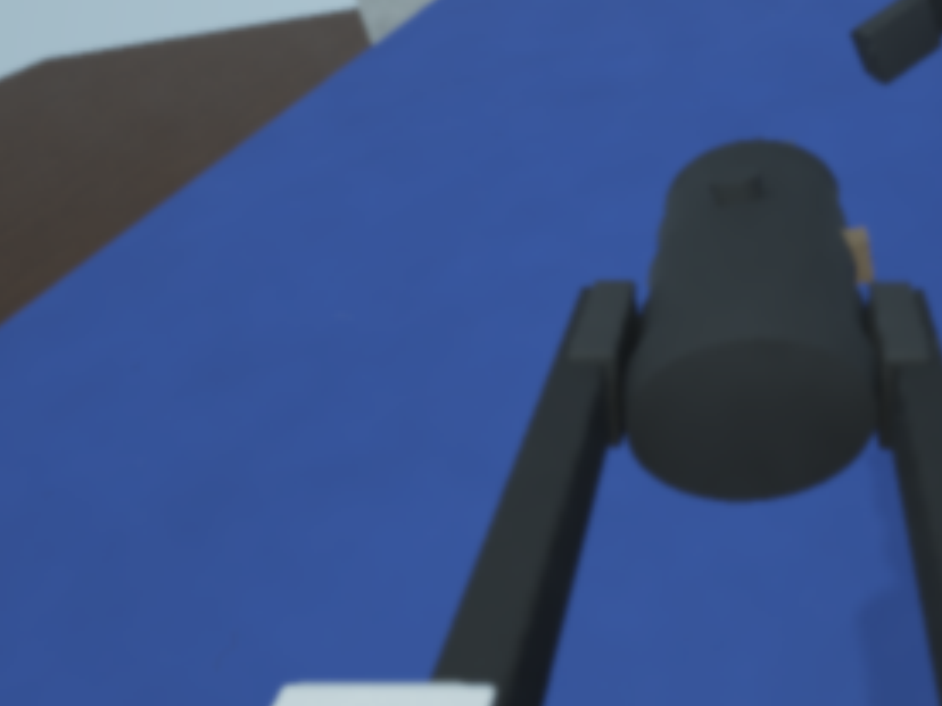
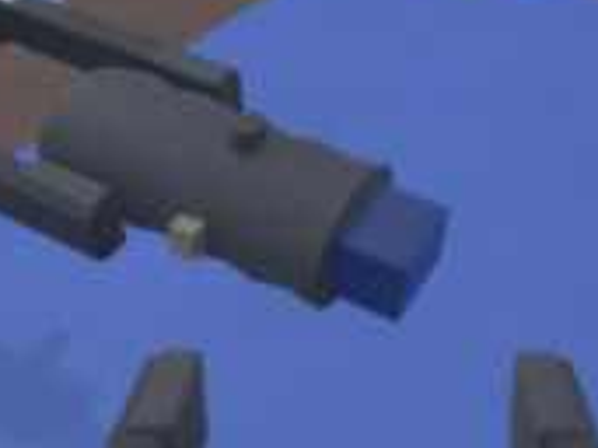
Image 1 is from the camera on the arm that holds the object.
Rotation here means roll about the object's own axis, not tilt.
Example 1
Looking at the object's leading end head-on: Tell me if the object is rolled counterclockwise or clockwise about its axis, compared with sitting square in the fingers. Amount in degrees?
Clockwise, 10°
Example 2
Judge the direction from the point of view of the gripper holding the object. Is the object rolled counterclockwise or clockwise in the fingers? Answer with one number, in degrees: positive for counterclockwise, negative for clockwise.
+10
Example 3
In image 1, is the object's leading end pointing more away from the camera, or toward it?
Away
